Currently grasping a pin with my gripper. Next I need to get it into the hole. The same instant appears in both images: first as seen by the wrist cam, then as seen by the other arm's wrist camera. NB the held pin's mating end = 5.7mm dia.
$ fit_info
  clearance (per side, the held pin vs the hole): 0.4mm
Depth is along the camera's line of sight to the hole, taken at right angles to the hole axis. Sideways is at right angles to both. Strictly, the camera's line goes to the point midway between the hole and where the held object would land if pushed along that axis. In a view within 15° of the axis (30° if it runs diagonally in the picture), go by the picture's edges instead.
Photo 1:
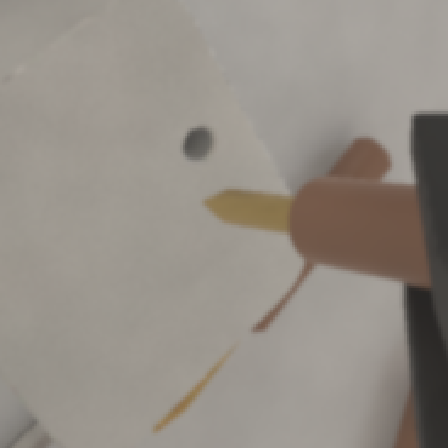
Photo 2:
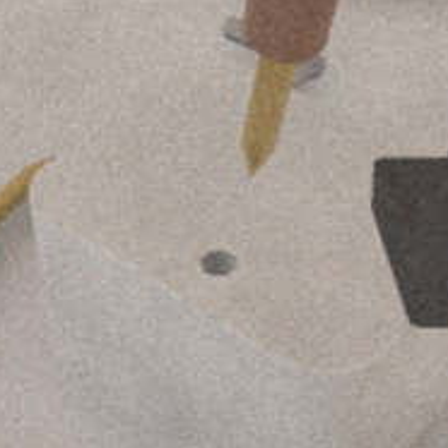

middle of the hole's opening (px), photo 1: [199, 145]
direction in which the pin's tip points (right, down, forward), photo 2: [-0.14, 0.47, 0.87]
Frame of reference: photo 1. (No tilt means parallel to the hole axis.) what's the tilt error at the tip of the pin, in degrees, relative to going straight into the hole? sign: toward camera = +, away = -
-10°
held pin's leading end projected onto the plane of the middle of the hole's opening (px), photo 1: [164, 177]
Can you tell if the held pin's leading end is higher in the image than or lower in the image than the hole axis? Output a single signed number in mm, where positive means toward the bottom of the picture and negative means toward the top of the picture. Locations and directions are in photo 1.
8.1
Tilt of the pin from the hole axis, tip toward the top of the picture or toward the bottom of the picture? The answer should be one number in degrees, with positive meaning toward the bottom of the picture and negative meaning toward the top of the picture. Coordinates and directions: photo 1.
12
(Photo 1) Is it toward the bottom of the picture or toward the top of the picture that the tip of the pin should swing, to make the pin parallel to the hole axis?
up
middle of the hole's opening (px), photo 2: [219, 260]
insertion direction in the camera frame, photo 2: [-0.03, 0.67, 0.74]
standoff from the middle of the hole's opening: 13.3 mm
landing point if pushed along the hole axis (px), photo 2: [249, 233]
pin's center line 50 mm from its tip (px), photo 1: [399, 231]
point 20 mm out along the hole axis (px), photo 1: [263, 179]
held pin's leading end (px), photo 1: [204, 202]
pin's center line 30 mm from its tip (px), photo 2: [280, 49]
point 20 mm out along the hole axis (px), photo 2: [219, 169]
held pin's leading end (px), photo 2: [251, 174]
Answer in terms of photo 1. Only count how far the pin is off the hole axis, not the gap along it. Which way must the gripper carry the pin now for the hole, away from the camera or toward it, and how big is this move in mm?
Away from the camera, 3.2 mm.
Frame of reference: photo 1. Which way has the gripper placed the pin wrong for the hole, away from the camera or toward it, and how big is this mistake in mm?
Toward the camera, 3.2 mm.
